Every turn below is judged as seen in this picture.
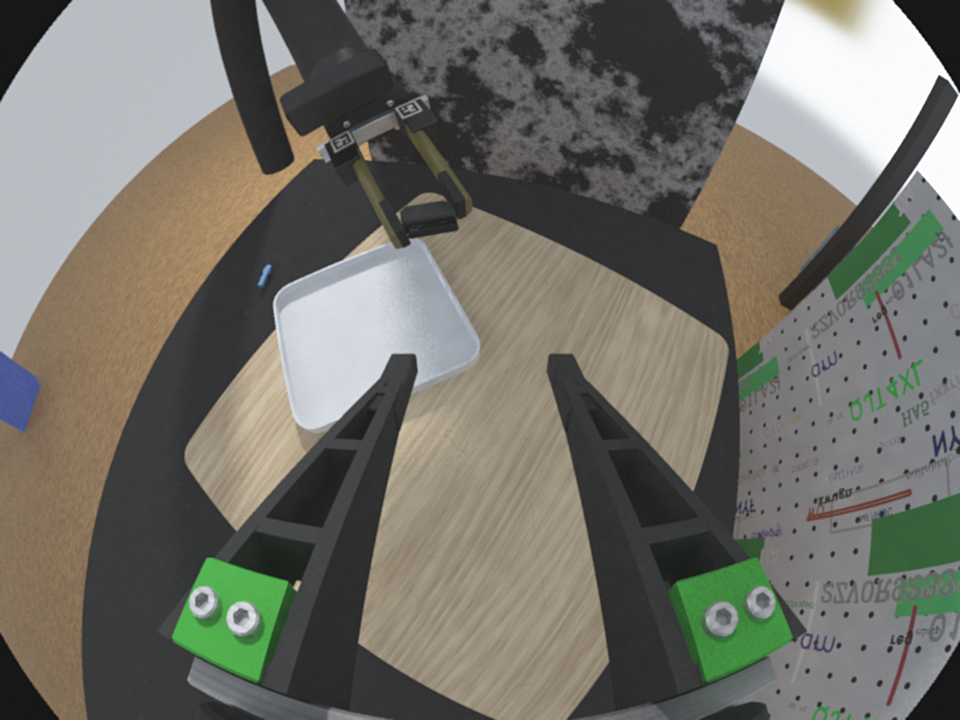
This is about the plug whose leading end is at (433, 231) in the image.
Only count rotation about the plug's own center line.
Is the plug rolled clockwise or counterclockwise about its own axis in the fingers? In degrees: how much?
Clockwise, 16°
